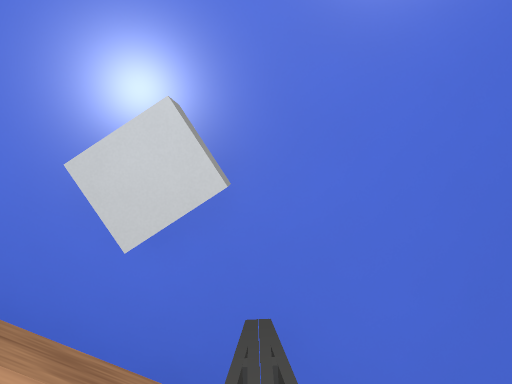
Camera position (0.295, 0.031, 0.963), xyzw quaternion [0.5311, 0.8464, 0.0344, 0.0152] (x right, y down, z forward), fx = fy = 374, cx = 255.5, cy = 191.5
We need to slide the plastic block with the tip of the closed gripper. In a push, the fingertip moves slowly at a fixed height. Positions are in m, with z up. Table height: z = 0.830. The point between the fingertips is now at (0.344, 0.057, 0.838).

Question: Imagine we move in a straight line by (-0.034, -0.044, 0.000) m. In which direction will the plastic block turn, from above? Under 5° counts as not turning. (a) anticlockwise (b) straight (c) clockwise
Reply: a

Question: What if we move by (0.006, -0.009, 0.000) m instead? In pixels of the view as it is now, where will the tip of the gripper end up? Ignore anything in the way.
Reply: (229, 331)

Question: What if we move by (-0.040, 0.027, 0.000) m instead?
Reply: (380, 256)

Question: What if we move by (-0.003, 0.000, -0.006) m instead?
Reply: (261, 312)

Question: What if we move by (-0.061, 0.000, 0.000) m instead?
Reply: (337, 168)
